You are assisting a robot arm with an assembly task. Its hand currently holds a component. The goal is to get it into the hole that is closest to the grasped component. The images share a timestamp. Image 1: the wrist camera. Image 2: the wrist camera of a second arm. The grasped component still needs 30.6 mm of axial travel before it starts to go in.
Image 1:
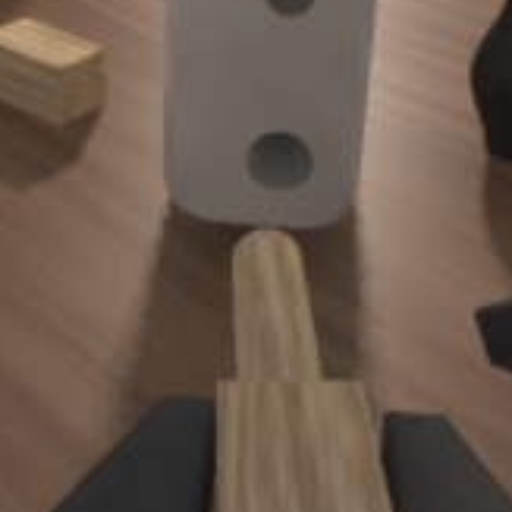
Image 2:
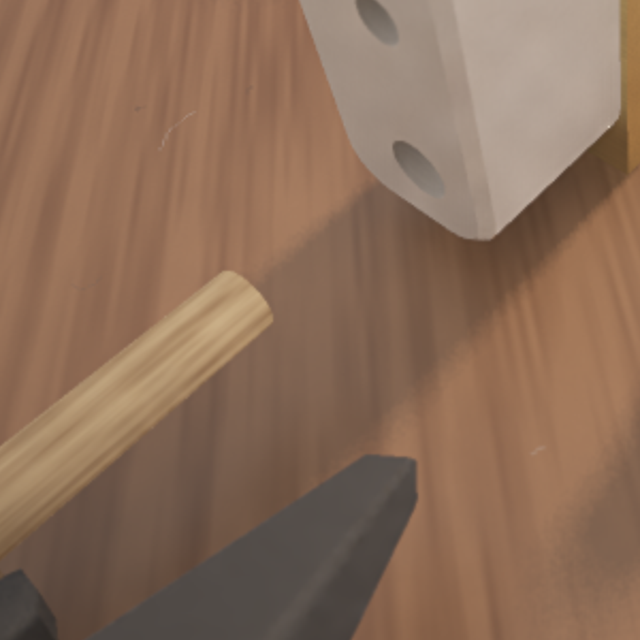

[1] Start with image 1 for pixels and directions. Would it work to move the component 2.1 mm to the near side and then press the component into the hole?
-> Not yet. That move goes the wrong way. Tilt the component's rear end 6° left and 8° to the far side, pivoting on its tip. Move the component 2.1 mm to the far side. Then push it straight in.
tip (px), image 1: [266, 260]
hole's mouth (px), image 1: [279, 162]
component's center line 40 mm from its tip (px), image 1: [287, 453]
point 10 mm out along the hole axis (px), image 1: [276, 194]
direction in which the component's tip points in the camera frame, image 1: [-0.03, -0.25, 0.97]
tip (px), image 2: [246, 298]
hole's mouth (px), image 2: [418, 169]
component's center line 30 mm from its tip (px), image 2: [32, 475]
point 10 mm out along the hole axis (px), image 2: [369, 211]
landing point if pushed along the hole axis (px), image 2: [414, 159]
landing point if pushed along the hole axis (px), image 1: [278, 150]
